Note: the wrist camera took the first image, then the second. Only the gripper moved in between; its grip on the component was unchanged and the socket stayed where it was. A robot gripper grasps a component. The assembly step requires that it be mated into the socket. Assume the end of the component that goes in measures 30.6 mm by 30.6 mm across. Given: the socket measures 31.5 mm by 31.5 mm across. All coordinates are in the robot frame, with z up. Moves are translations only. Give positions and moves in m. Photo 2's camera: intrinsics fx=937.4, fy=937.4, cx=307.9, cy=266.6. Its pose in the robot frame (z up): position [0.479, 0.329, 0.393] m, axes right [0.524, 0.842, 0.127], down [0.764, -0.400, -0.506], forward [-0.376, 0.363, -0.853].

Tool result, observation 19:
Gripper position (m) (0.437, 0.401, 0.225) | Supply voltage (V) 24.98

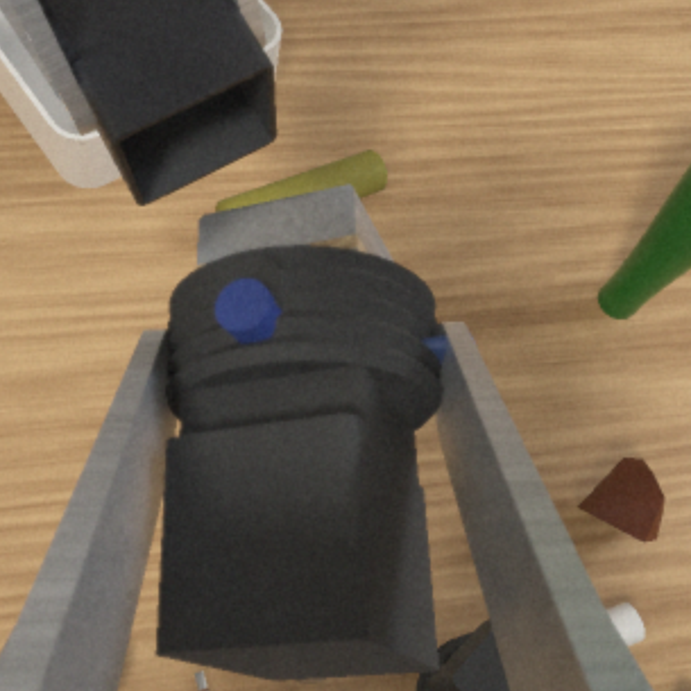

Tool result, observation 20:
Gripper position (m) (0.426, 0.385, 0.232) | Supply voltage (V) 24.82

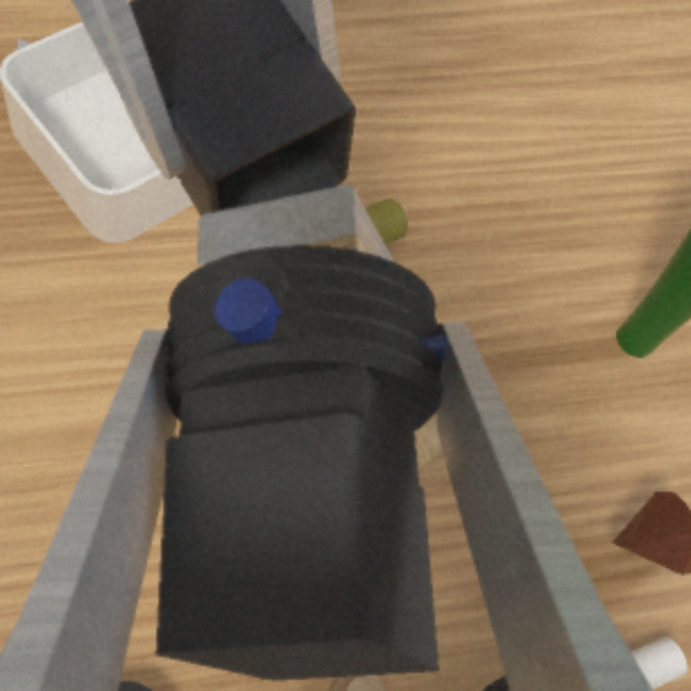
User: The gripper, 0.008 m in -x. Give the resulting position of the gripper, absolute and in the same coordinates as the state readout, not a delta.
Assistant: (0.418, 0.385, 0.232)

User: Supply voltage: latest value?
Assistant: 24.82 V

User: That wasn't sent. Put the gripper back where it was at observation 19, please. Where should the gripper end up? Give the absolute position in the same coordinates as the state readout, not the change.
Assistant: (0.437, 0.401, 0.225)
